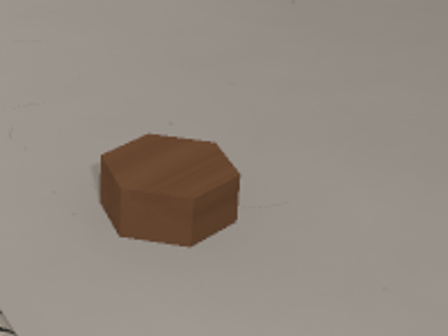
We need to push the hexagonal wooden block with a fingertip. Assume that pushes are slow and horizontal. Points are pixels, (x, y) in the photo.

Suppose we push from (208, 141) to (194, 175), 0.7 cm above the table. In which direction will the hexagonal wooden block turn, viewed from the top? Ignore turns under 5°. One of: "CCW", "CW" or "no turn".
CW
